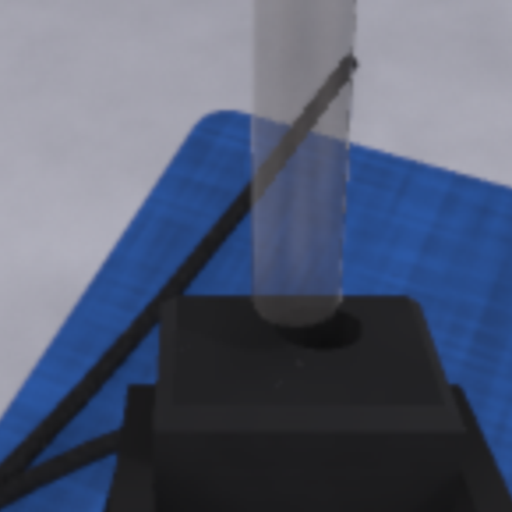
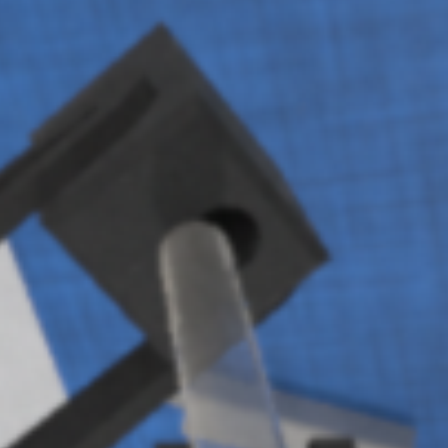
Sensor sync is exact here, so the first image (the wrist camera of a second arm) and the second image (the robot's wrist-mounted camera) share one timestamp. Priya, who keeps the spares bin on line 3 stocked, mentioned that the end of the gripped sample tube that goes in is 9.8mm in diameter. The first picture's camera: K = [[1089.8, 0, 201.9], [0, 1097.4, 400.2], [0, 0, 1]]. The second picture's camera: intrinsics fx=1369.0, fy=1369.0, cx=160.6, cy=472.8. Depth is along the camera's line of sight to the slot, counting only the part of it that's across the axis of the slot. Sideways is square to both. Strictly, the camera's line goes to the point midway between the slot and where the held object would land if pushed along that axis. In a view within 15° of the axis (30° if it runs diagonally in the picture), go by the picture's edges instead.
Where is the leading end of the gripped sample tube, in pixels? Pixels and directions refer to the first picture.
(295, 305)
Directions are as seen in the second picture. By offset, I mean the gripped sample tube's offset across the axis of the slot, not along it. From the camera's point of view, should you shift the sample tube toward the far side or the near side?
The far side
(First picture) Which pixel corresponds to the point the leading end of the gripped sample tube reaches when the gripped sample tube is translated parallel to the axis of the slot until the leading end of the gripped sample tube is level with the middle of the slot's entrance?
(293, 344)
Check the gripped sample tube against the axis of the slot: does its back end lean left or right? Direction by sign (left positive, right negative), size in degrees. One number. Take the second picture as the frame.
3
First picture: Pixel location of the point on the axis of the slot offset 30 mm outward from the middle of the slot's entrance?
(336, 69)
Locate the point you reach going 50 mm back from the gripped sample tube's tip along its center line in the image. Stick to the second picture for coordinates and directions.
(233, 428)
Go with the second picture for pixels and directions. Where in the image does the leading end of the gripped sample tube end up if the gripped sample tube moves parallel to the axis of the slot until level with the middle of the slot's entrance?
(190, 240)
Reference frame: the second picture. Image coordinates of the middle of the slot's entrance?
(225, 240)
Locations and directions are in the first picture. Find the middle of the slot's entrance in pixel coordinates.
(319, 327)
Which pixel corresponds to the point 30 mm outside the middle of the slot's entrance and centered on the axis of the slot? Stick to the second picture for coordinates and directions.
(261, 327)
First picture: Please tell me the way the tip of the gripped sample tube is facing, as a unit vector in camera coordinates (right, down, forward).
[0.02, 0.82, 0.58]
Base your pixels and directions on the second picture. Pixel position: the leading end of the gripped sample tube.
(194, 253)
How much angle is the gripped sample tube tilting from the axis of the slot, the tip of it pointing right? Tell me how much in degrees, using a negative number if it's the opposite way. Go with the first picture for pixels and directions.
1
